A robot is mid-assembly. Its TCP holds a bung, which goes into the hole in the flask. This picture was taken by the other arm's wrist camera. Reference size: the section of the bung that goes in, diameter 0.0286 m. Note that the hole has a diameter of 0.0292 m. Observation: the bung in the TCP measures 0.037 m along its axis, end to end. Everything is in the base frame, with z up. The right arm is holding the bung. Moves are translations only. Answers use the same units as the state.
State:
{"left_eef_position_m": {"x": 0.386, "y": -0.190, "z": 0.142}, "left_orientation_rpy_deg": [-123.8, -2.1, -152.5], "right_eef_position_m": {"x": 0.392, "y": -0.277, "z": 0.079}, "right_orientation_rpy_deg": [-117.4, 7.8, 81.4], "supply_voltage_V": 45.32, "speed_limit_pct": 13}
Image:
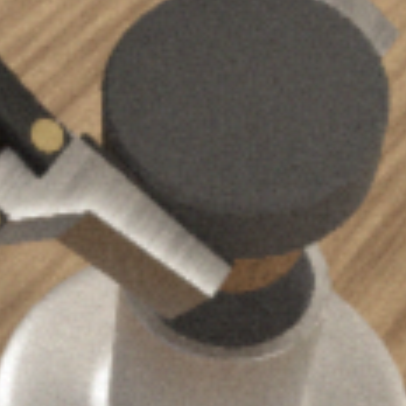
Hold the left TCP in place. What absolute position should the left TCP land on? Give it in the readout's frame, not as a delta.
{"x": 0.386, "y": -0.190, "z": 0.142}
